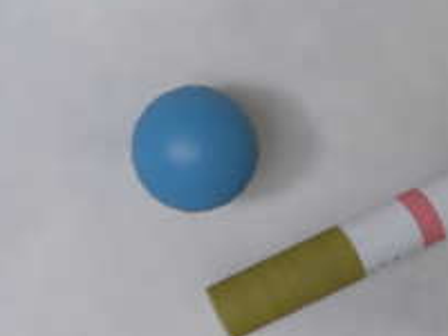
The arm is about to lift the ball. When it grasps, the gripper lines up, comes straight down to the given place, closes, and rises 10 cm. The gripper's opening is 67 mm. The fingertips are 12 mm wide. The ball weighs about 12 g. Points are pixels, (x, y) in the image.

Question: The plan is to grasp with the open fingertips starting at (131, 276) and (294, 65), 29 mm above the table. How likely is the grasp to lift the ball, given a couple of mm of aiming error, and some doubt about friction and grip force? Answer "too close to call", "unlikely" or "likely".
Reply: unlikely
